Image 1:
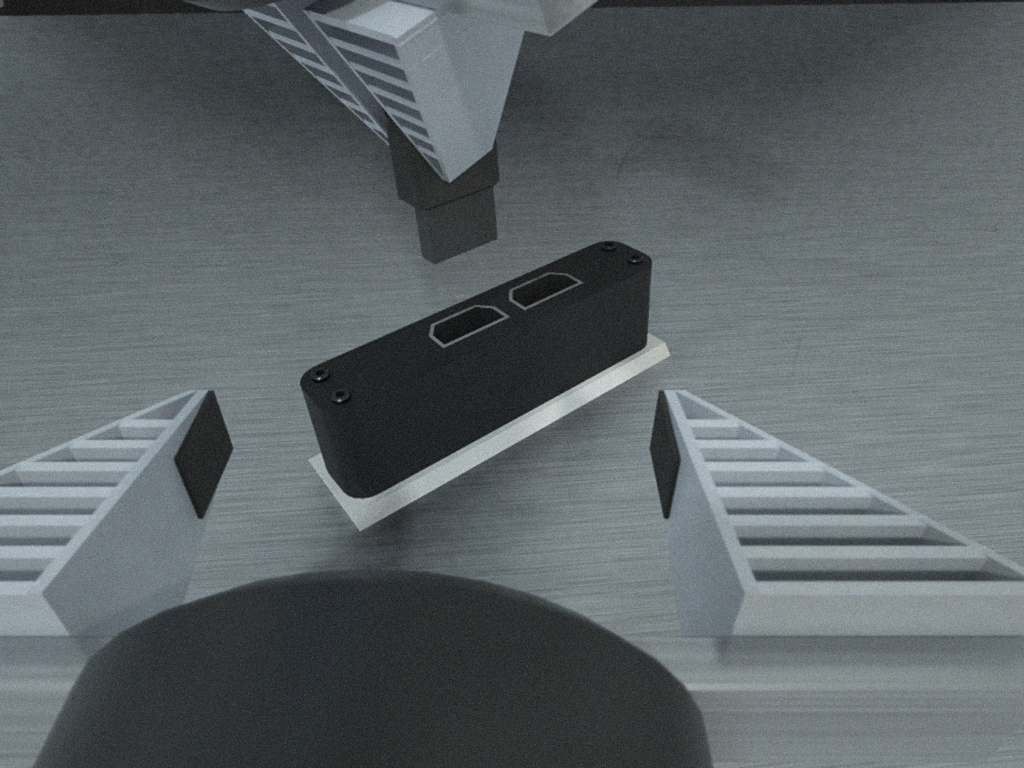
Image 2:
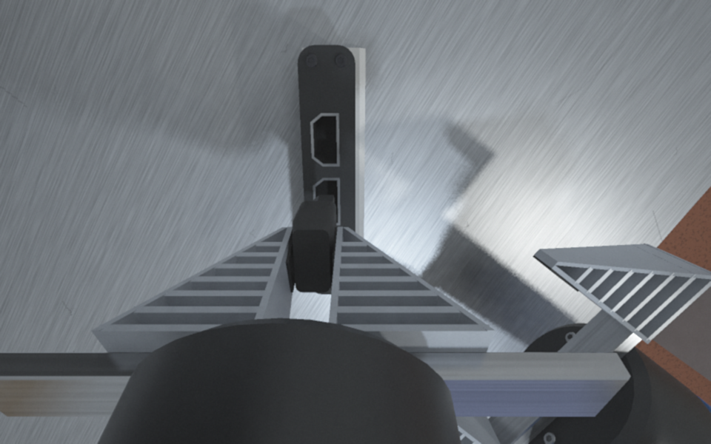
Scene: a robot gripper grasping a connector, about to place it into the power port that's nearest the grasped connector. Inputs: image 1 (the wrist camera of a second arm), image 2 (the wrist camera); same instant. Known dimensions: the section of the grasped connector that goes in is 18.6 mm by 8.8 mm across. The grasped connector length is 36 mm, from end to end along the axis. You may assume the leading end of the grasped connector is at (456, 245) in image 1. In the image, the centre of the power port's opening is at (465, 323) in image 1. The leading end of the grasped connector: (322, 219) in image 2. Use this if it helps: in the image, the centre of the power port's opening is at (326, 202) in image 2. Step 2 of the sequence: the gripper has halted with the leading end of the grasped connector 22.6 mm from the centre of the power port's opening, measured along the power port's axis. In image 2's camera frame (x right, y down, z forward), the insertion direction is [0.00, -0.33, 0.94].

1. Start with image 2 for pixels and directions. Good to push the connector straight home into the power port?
Yes. It's lined up and straight, so slide it straight in.
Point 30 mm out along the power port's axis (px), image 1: (452, 218)
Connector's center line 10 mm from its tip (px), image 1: (451, 207)
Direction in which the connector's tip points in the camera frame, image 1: [0.06, 0.79, 0.61]
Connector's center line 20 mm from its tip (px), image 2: (317, 239)
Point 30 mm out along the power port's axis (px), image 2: (320, 226)
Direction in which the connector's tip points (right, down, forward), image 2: [0.00, -0.34, 0.94]
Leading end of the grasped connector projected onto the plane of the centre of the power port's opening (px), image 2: (327, 201)
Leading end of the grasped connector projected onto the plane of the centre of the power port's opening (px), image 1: (466, 323)
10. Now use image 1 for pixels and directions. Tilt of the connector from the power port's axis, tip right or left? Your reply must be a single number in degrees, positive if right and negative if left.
0.2
